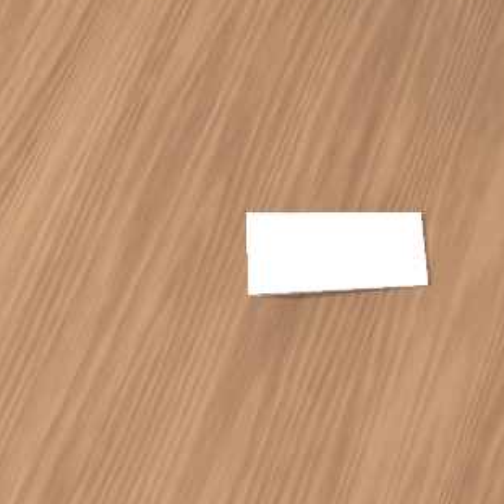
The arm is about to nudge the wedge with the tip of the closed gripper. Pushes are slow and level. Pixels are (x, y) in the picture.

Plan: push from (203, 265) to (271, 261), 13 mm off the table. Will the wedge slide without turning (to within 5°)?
Yes
